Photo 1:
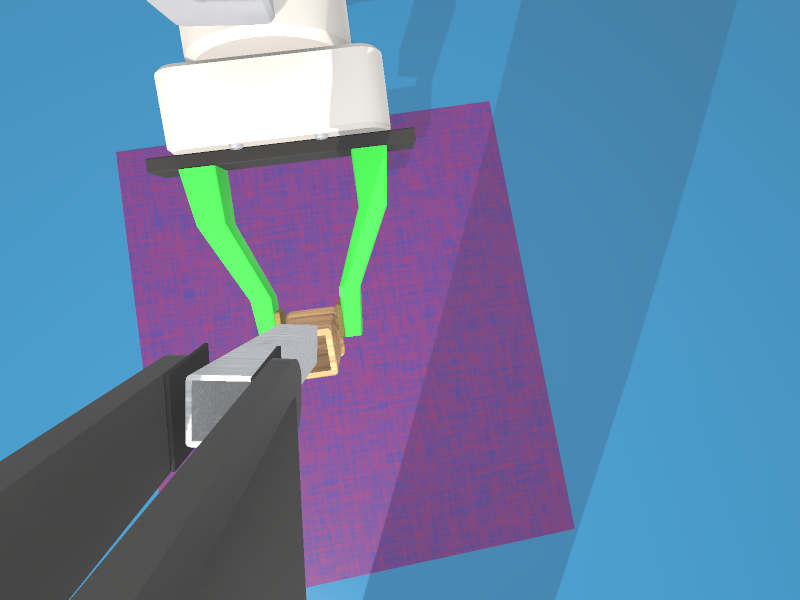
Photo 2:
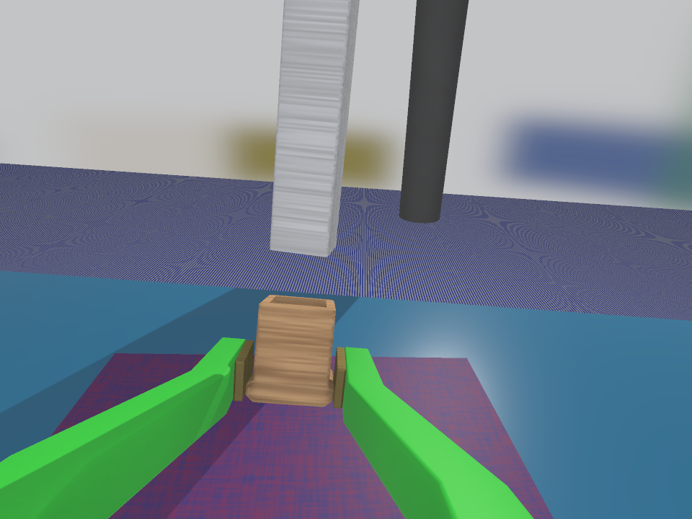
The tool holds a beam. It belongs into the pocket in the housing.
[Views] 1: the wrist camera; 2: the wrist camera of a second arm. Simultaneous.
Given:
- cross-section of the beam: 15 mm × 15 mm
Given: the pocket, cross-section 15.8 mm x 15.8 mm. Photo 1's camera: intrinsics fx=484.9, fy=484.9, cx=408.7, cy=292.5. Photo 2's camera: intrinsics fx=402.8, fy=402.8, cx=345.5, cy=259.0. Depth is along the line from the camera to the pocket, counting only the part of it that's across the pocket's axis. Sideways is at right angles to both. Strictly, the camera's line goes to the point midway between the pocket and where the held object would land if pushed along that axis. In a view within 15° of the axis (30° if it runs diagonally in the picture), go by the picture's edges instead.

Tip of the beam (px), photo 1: [297, 344]
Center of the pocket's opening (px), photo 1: [309, 355]
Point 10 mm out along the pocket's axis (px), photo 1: [305, 365]
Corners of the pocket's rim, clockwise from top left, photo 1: [286, 340], [325, 335], [331, 370], [293, 375]
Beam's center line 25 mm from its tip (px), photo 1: [282, 357]
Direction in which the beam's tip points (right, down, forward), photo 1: [-0.05, -0.06, 1.00]
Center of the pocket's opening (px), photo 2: [299, 301]
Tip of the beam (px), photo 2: [304, 247]
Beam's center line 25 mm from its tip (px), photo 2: [312, 151]
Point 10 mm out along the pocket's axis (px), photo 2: [302, 267]
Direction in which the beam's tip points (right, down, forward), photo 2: [-0.10, 0.97, 0.24]
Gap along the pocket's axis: 16 mm
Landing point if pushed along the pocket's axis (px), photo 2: [299, 307]
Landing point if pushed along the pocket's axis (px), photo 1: [302, 329]
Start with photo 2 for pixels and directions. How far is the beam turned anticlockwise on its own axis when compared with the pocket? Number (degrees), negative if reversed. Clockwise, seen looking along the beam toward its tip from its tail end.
-9
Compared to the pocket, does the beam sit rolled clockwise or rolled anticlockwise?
Clockwise
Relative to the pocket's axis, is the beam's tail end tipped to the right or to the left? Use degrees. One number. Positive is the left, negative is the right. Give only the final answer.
1
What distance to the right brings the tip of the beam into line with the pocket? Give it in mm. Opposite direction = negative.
0
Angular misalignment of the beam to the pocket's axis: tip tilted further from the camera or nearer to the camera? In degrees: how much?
12° further
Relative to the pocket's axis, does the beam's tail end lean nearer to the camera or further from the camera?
Nearer
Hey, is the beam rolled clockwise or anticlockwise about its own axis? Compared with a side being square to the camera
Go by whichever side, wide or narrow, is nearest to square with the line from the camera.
Clockwise
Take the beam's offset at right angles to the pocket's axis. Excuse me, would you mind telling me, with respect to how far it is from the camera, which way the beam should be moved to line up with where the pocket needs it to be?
Farther from the camera
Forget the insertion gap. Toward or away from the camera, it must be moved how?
Away from the camera
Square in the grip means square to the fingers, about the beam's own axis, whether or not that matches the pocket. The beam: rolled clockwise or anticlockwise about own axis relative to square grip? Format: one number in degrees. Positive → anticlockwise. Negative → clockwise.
0
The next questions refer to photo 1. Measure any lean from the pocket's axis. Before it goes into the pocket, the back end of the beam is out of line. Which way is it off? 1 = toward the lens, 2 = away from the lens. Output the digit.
1
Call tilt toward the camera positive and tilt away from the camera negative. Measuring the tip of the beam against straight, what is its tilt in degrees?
-11°
